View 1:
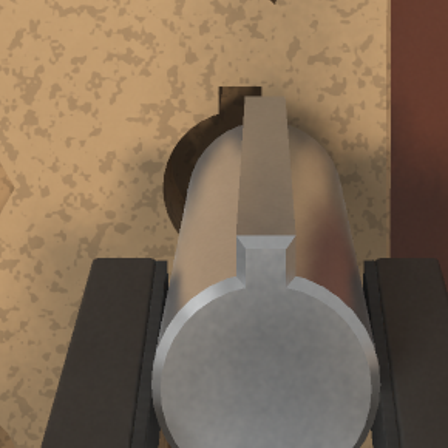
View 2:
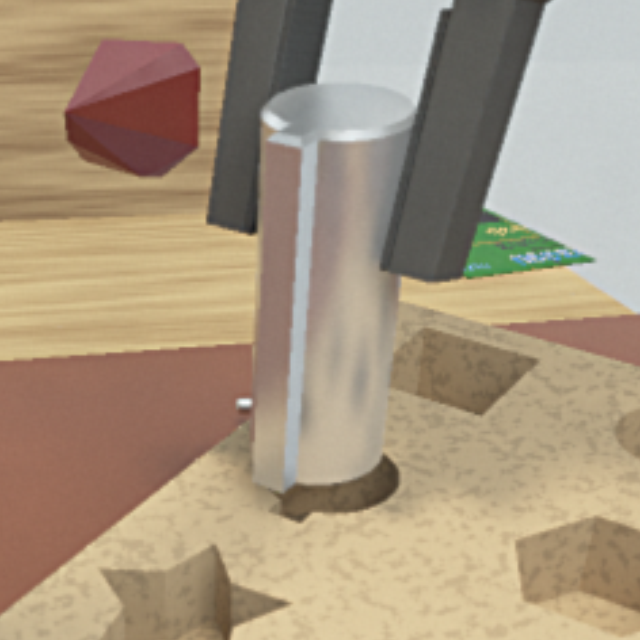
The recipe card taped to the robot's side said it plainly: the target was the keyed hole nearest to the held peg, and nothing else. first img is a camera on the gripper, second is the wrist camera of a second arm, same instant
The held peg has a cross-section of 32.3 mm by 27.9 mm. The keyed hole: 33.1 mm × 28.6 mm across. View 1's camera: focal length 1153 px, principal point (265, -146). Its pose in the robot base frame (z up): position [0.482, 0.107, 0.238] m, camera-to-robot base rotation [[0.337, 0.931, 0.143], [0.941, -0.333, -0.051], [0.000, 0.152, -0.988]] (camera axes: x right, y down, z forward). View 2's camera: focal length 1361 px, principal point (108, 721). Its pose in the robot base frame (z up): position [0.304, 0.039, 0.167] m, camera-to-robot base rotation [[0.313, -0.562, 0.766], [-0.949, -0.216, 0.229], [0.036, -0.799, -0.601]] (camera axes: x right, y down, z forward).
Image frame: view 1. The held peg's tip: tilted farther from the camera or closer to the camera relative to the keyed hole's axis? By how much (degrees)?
closer, 1°

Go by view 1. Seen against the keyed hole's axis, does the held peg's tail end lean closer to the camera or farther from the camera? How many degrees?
farther, 1°

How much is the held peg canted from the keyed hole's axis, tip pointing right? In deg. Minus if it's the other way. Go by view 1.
0
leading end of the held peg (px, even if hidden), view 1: (265, 195)
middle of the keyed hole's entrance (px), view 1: (240, 187)
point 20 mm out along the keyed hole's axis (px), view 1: (237, 224)
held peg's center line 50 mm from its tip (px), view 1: (265, 315)
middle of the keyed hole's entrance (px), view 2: (331, 475)
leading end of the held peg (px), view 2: (314, 453)
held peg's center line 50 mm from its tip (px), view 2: (332, 219)
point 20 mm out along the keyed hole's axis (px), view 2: (338, 390)
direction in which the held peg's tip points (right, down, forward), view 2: [0.04, 0.74, 0.67]
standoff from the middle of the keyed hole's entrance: 3.6 mm
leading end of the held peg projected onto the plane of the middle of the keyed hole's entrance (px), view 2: (313, 467)
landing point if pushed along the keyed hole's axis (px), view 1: (265, 189)

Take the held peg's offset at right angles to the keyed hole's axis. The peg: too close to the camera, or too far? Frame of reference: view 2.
Too far

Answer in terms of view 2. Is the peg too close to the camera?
No.
